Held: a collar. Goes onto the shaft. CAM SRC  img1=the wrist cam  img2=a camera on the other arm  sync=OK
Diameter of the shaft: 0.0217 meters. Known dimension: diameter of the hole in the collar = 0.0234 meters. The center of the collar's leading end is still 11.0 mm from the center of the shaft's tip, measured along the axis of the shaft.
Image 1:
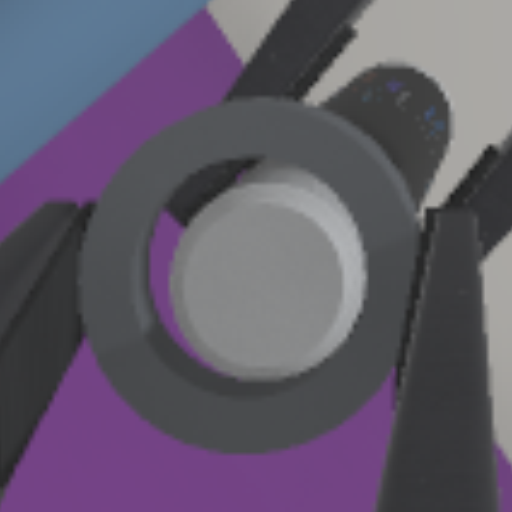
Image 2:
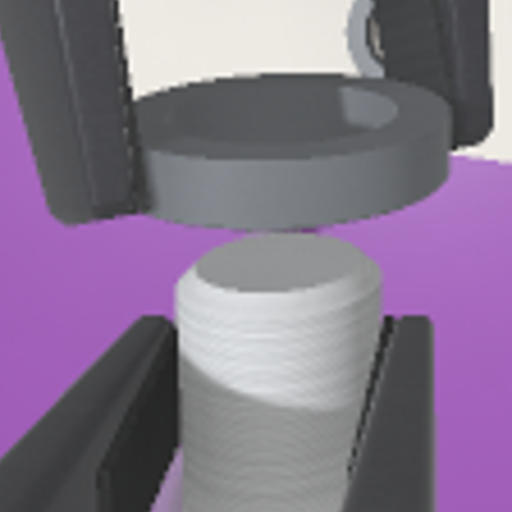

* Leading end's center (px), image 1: [261, 263]
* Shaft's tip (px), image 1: [263, 285]
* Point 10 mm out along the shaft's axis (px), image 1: [246, 306]
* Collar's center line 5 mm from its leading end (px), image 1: [252, 273]
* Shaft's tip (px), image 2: [279, 261]
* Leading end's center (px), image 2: [284, 175]
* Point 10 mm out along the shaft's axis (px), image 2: [277, 171]
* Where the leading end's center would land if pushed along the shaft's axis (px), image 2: [286, 277]
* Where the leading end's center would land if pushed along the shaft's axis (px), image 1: [278, 243]
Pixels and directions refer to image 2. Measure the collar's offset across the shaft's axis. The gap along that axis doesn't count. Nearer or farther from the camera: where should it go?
farther
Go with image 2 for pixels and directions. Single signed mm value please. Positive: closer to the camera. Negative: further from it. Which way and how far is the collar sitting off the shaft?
4.8
